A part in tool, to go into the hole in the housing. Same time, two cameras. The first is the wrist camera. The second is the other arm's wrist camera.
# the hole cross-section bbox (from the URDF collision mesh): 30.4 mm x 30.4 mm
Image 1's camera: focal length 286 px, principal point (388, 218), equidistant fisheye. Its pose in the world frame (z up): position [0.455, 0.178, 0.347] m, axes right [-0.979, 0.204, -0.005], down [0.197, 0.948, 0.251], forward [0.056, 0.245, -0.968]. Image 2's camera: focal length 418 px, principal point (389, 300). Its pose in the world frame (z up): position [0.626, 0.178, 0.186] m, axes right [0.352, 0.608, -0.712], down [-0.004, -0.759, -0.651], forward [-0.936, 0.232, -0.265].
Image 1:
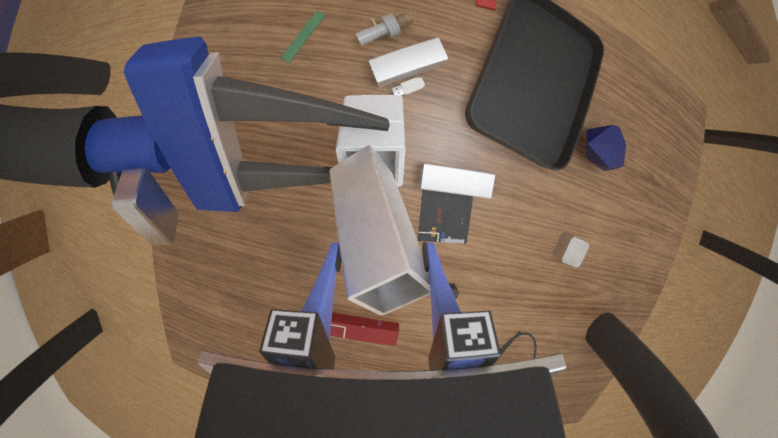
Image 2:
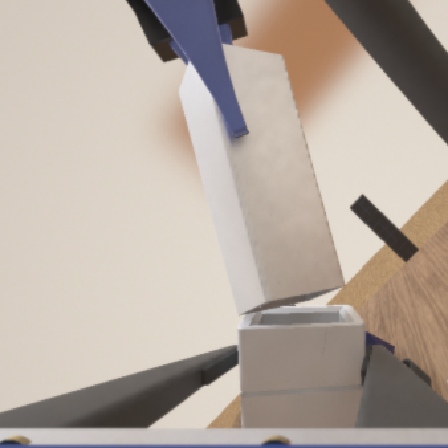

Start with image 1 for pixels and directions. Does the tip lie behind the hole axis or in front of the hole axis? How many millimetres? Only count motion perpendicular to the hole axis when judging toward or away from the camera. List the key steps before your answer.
Image 1: tip at (361, 172), hole at (371, 168)
Image 2: tip at (291, 300), hole at (302, 314)
Let g be the gap along the axis, d the offset away from image 1's camera, and s the offset to the right in image 1
s ≈ -6.0 mm
In image 1 it looks 2.8 mm out along the axis: 0.79 g + 0.61 d + 0.01 s = 2.8
In image 2 it looks -3.7 mm across the axis (right is positive): 1.0 d + 0.09 s = -3.7
Solving: g = 6.1 mm, d = -3.2 mm
Answer: in front, 3.2 mm
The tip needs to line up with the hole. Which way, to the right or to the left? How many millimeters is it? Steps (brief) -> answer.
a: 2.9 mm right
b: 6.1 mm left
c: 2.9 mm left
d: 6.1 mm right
Tip at (361, 172), hole at (371, 168)
Gap along the axis ≈ 6.1 mm
Pushed straight in, it lands at (362, 165)
Its miss has a component of 9.5 px to the left
Scale that way ≈ 1.57 px/mm
Offset = 9.5 / 1.57 = 6.1 mm
Answer: d
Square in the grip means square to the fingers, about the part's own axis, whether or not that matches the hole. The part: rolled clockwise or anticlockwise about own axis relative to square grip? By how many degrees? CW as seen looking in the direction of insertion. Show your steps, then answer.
Across its tip, its midline runs from (342, 184) to (382, 160)
Square in the fingers, that would run from (337, 176) to (385, 169)
So it's rolled about 29° anticlockwise
Answer: anticlockwise, 29°
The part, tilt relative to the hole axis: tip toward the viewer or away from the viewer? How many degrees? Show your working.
If it were straight, the part would be seen about 53° from end-on
It's seen about 39° from end-on
Its tail end leans 53 - 39 = 14° toward the viewer, so its tip points away from the viewer
Answer: away, 14°
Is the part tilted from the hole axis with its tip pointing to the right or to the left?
left
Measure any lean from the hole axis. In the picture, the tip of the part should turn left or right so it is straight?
right
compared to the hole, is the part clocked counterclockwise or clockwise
counterclockwise
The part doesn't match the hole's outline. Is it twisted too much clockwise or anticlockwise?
anticlockwise
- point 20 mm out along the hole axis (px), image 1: (370, 194)
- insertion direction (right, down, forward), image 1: [0.00, -0.88, 0.47]
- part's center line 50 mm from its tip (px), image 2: (255, 166)
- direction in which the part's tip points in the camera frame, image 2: [0.27, 0.96, -0.03]
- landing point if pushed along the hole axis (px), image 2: (291, 317)
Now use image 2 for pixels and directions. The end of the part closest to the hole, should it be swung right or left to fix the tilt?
It should be swung left.
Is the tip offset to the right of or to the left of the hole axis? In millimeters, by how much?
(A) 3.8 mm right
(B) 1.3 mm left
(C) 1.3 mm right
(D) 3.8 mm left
D
